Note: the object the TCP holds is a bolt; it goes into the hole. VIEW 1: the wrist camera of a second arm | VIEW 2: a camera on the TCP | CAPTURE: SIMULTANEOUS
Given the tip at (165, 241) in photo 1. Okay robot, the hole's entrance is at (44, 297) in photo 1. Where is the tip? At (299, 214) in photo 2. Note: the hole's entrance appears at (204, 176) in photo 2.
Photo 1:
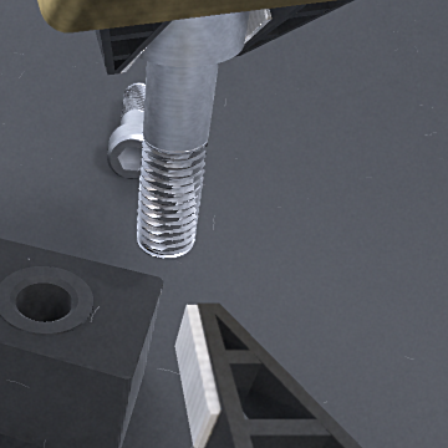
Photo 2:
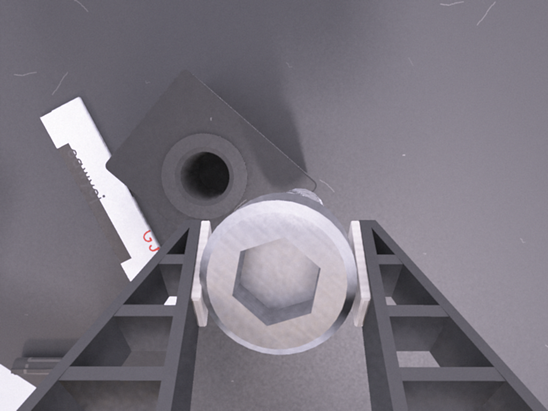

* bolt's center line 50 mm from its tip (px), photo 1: (177, 110)
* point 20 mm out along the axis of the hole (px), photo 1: (46, 255)
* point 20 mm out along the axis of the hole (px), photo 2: (196, 180)
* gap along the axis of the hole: 25 mm
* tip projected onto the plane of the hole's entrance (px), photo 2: (296, 205)
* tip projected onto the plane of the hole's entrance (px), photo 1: (154, 295)
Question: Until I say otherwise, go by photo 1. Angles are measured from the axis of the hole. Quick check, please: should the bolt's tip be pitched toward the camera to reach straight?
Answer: Yes
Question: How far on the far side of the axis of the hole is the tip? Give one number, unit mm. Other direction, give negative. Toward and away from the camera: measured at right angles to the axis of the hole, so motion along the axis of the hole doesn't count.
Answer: 9
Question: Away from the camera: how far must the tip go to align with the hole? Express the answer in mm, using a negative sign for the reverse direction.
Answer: -9
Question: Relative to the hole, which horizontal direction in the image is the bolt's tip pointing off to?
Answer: Right
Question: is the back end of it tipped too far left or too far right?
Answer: left
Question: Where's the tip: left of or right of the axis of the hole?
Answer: right
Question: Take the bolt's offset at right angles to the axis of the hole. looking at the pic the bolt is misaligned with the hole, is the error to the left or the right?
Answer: to the right
